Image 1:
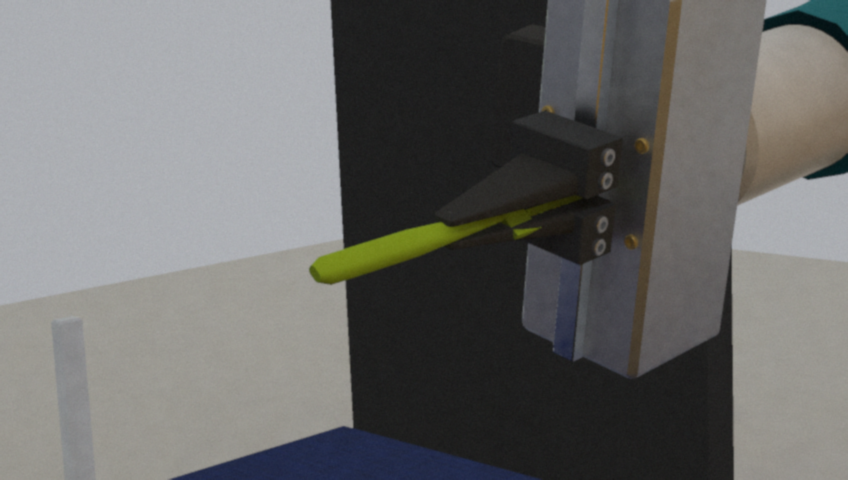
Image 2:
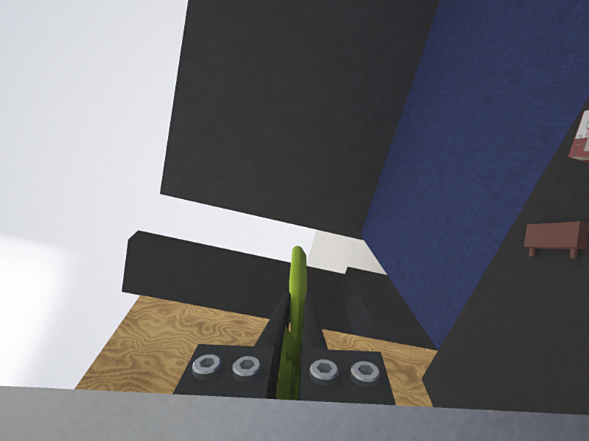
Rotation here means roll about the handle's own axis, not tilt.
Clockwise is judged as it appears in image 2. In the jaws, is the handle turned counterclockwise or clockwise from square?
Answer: Counterclockwise
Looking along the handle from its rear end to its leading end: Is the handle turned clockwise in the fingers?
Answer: No
